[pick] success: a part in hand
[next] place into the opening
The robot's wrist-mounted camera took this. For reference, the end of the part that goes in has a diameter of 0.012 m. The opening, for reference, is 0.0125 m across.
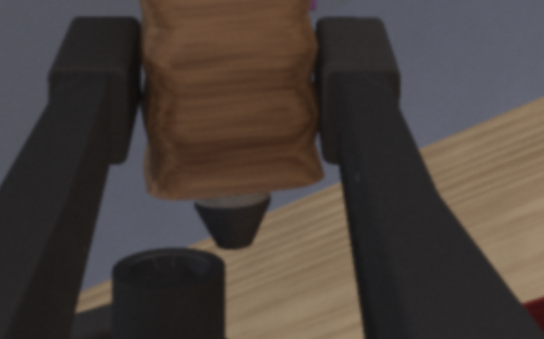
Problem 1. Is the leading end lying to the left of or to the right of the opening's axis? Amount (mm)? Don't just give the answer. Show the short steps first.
Leading end at (234, 243), opening at (168, 267)
Gap along the axis ≈ 5.7 mm
Pushed straight in, it lands at (234, 280)
Its miss has a component of 65.8 px to the right
Scale that way ≈ 6.39 px/mm
Offset = 65.8 / 6.39 = 10.3 mm
Answer: 10.3 mm right

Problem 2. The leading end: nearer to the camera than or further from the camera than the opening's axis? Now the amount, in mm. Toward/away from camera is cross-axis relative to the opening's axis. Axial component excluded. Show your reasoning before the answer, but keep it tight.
Leading end at (234, 243), opening at (168, 267)
Gap along the axis ≈ 5.7 mm
Pushed straight in, it lands at (234, 280)
Its miss has a component of 16.5 px nearer to the camera
Scale that way ≈ 2.35 px/mm
Offset = 16.5 / 2.35 = 7.0 mm
Answer: 7.0 mm nearer

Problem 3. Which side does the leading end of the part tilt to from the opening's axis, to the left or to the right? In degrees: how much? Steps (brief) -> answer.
Leading end at (234, 243)
30 mm back along its center line: (225, 49)
If it were straight, that would be at (233, 48)
The difference has a component of 8.4 px to the left
At about 6.46 px/mm, that's 8.4 / 6.46 = 1.3 mm
Its back end leans asin(1.3 / 30) = 2° that way, so its leading end points to the right
Answer: 2° right

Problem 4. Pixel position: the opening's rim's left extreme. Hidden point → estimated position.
(129, 268)

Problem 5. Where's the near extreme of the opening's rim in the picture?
(167, 281)

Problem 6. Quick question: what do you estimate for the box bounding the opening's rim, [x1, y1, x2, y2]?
[129, 253, 208, 281]

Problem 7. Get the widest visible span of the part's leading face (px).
37

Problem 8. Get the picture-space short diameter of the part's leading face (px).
13

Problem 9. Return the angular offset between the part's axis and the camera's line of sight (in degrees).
71

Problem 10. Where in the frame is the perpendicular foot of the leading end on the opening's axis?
(168, 231)

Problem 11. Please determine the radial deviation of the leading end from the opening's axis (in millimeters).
12.5

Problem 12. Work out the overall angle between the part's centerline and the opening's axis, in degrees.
3
